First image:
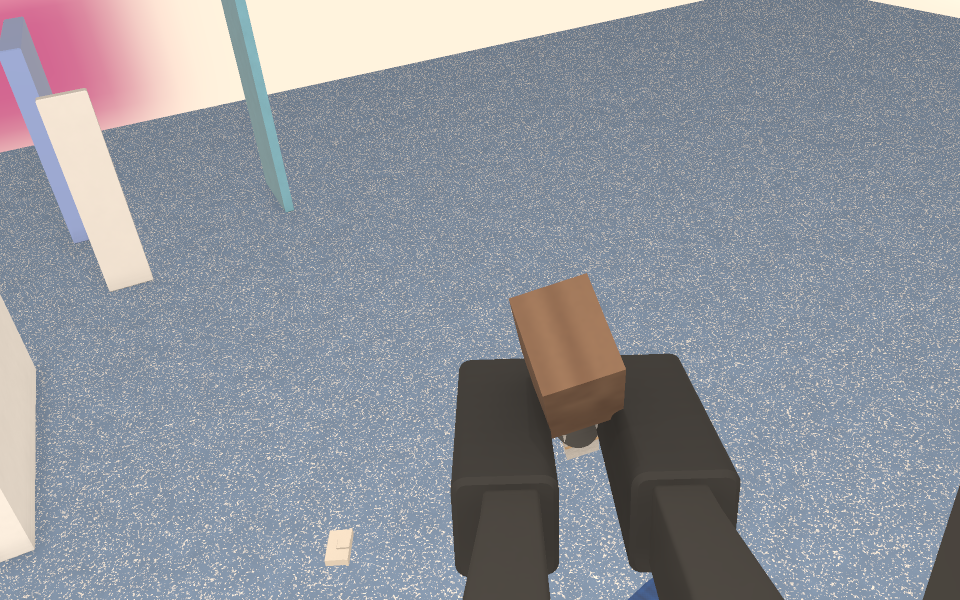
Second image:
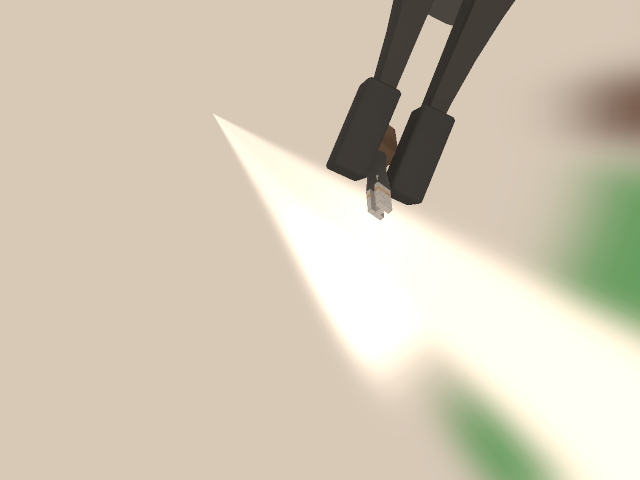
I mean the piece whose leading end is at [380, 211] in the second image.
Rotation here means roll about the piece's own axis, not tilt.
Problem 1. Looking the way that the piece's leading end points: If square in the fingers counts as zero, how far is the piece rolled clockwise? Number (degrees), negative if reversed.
-15
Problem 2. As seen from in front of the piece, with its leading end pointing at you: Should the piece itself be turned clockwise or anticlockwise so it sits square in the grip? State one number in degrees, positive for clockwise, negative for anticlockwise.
-15
